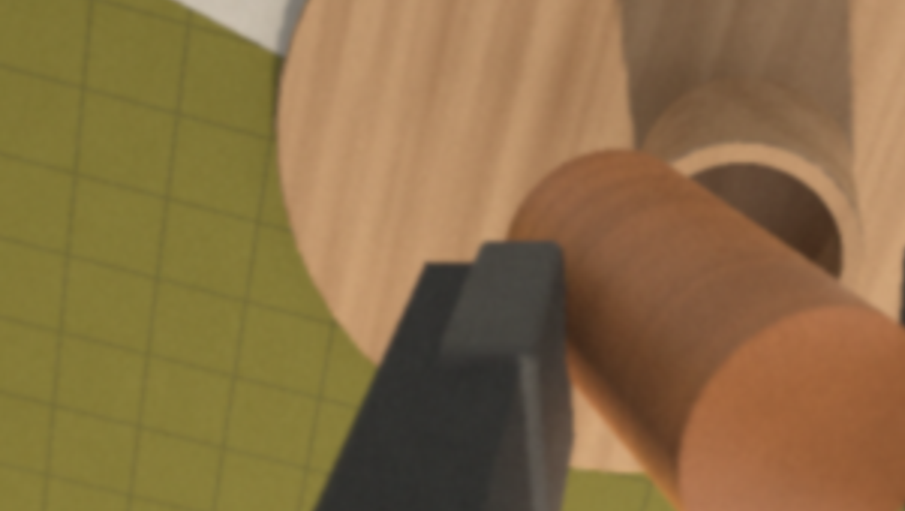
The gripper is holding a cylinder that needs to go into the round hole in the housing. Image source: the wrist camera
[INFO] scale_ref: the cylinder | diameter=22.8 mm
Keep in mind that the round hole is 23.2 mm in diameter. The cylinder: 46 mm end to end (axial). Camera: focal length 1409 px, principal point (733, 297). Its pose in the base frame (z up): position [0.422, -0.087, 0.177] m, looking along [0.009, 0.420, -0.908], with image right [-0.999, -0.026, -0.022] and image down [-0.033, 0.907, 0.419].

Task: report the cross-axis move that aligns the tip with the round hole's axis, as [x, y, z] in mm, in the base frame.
[-14.1, 5.4, 0.0]
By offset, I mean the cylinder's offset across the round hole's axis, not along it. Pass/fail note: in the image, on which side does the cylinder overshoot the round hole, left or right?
Left
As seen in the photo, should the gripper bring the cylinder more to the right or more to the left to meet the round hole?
It should bring it more to the right.
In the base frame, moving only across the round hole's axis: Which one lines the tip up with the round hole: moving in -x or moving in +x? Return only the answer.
-x
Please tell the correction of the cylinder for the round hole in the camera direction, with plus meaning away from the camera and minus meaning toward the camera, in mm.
+3.6 mm
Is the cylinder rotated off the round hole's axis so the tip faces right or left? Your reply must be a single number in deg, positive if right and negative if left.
-26
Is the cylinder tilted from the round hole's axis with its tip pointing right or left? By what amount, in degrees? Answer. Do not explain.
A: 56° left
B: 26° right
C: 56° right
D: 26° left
D
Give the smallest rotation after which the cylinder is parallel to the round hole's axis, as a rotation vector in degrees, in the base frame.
[-3, 26, 0]
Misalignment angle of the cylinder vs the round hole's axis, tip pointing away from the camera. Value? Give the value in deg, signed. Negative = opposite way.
7
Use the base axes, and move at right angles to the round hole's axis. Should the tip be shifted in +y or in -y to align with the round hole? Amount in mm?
+y, 5.4 mm
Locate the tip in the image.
(607, 254)
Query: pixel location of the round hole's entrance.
(742, 257)
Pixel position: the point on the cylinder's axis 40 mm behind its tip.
(779, 411)
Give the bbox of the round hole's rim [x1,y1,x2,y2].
[642, 162, 843, 347]
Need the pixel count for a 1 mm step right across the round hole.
8.7
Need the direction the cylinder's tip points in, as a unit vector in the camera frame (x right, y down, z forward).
[-0.42, -0.35, 0.84]
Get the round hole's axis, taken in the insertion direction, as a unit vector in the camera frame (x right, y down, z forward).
[0.02, -0.42, 0.91]
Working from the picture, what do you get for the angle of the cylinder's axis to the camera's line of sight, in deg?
28°
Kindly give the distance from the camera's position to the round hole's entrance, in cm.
16.2 cm
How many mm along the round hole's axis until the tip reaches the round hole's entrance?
12.7 mm
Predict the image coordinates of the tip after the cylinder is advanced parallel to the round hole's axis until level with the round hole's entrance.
(619, 210)
